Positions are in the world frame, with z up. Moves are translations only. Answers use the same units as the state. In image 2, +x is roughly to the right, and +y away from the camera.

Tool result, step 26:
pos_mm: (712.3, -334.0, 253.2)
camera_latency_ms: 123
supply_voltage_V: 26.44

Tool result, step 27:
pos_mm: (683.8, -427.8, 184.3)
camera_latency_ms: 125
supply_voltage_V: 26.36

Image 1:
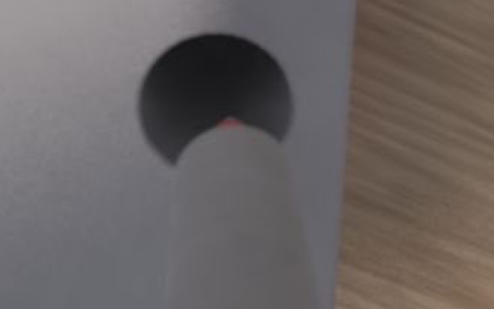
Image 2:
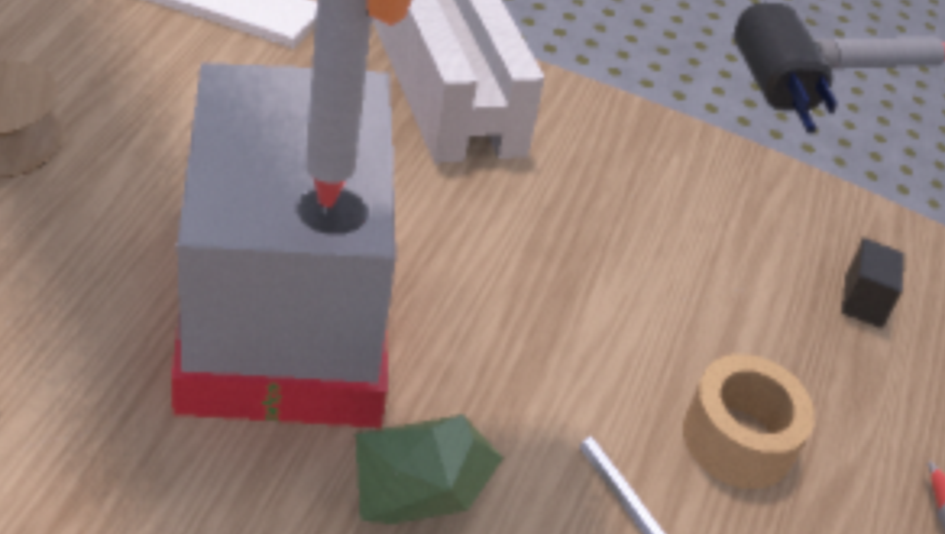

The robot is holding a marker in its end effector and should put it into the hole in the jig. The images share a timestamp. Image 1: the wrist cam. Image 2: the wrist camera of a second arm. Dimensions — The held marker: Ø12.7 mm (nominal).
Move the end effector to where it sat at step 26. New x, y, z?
(712.3, -334.0, 253.2)
